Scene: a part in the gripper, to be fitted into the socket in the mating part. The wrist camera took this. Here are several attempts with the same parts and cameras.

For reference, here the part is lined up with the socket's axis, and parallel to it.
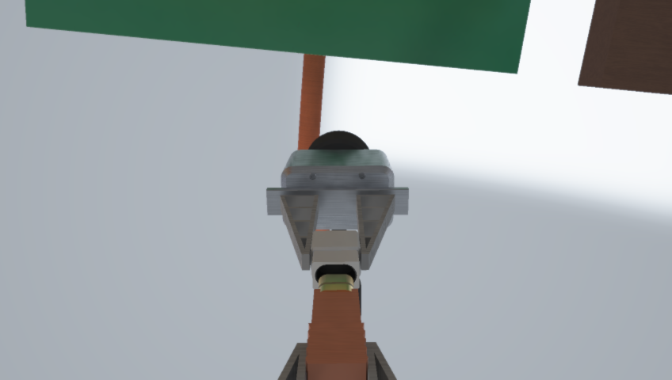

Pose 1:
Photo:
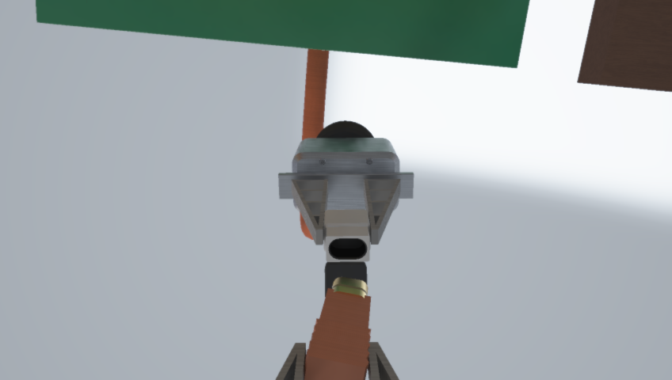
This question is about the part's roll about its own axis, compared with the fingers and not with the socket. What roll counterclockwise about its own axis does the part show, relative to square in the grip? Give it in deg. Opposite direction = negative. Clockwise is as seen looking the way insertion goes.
-9.4

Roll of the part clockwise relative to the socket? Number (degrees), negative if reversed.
9.3

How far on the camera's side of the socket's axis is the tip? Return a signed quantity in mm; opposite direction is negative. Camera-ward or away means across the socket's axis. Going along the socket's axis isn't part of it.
-7

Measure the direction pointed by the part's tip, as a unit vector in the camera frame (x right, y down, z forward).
[0.11, -0.24, 0.96]

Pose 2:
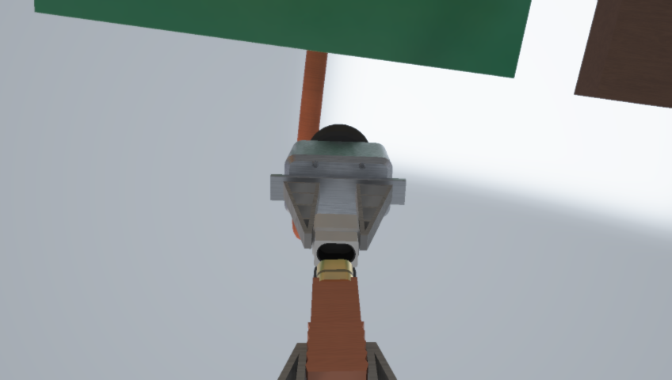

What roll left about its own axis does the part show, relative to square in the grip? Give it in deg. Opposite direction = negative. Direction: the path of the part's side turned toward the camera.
0.0

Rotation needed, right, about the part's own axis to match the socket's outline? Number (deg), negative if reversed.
2.3

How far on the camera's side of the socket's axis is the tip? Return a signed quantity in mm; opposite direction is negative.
5

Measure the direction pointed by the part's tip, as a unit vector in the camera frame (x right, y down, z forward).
[-0.01, -0.43, 0.90]

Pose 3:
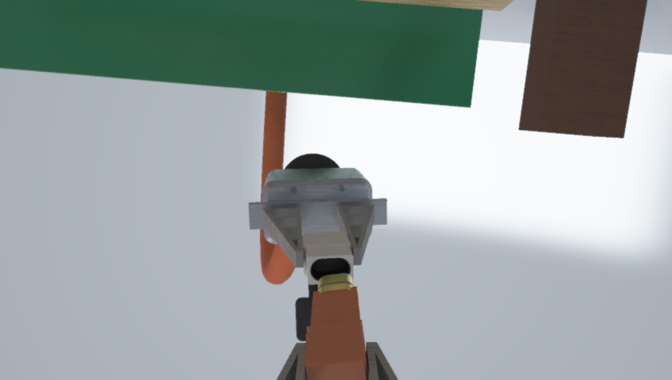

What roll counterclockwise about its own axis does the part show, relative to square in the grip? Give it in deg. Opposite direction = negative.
7.1

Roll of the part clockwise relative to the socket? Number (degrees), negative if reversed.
-7.1

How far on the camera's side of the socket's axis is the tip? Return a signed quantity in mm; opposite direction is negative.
-2

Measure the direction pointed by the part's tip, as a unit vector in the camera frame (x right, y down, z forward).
[0.00, -0.28, 0.96]
